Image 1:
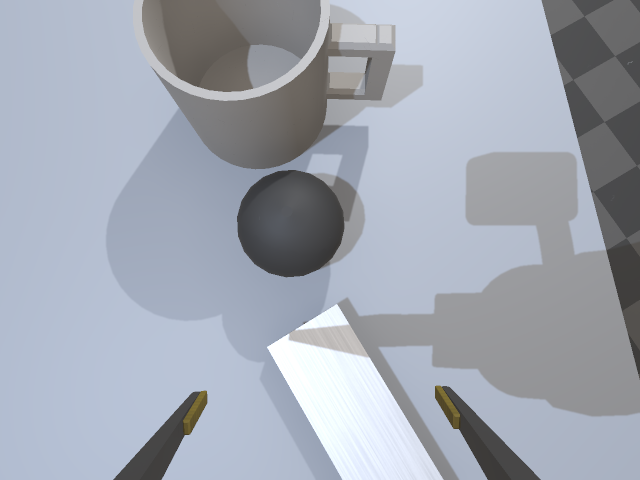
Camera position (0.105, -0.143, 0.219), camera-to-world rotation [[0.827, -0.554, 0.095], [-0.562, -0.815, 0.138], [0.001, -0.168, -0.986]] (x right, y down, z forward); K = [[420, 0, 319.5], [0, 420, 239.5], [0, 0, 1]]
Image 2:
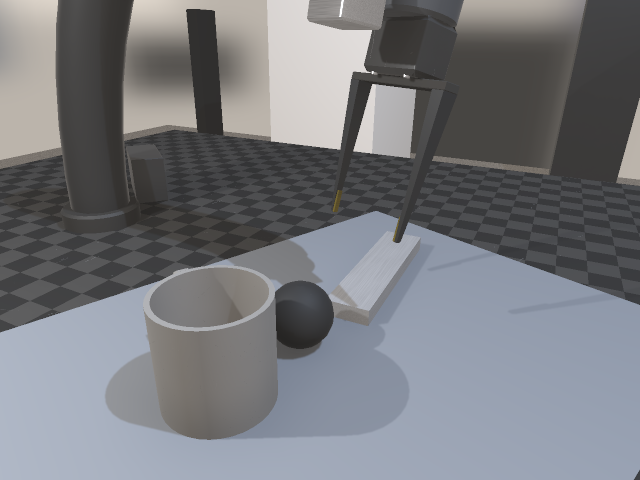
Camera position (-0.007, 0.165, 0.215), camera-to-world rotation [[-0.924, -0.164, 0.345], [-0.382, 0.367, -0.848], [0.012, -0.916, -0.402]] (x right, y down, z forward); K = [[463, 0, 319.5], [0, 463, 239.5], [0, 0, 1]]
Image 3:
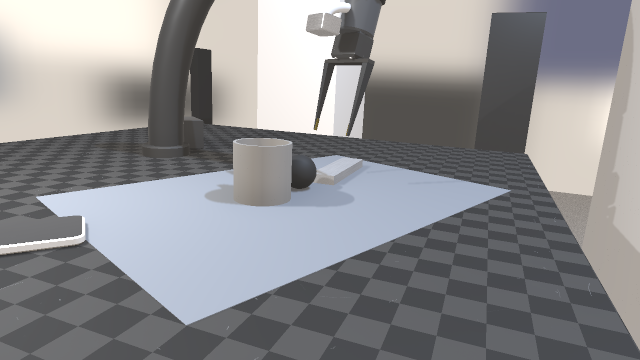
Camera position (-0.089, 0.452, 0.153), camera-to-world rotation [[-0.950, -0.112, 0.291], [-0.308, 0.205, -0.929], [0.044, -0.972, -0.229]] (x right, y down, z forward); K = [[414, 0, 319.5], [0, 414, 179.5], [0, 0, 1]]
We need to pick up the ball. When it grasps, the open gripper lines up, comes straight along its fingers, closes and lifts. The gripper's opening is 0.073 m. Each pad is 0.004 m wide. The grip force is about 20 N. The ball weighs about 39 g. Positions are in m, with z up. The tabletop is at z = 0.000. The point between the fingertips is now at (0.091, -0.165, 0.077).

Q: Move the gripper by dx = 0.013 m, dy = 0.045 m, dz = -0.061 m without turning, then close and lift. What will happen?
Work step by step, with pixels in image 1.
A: Open fingertips: (215, 273) and (366, 270)
Their height above the table: 0.016 m
Way in: clear.
The fingers overlap it by 0.016 m from their tips.
They only catch its edge, so the first finger pushes it aside.
Answer: A finger catches its edge, and pushes it aside.

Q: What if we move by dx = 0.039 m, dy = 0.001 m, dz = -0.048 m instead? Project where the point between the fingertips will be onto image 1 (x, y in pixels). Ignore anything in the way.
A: (392, 317)

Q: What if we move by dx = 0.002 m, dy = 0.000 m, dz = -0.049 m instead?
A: (324, 369)
